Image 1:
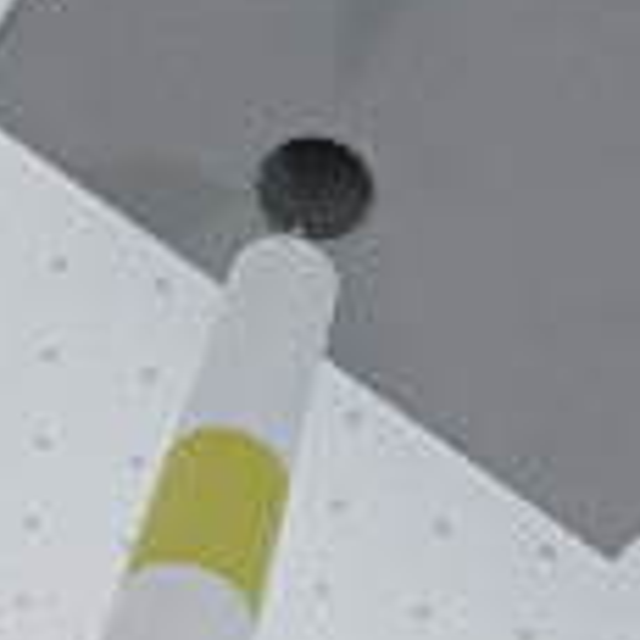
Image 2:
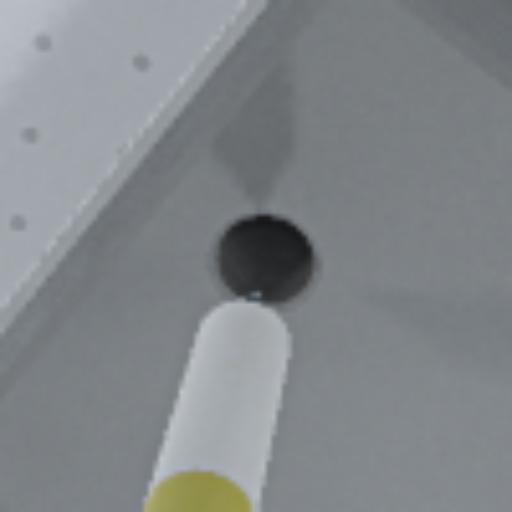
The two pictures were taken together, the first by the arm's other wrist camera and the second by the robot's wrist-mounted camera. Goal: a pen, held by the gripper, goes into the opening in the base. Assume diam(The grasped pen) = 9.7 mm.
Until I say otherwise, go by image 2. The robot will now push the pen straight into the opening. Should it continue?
Yes. It's lined up and straight, so guide it straight in.

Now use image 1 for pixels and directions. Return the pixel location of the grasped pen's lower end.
[298, 232]

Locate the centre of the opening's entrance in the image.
[313, 192]

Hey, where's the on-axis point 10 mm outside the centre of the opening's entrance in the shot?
[301, 232]

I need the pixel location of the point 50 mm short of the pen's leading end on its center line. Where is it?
[218, 502]

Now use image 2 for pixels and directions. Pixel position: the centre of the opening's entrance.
[264, 263]

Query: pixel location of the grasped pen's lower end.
[255, 296]

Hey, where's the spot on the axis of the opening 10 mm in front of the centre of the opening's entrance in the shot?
[255, 298]

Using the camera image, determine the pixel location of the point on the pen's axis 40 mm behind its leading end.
[209, 476]

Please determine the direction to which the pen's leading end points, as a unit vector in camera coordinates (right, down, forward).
[0.00, -0.39, 0.92]

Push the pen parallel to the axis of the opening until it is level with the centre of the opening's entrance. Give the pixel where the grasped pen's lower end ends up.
[264, 261]

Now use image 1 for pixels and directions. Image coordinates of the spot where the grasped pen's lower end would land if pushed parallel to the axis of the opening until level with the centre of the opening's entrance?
[310, 192]

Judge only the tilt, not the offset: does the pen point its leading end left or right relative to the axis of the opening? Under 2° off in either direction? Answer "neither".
neither

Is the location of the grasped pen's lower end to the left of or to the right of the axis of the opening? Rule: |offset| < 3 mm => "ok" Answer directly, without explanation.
ok

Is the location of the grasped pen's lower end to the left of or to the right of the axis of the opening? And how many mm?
0 mm
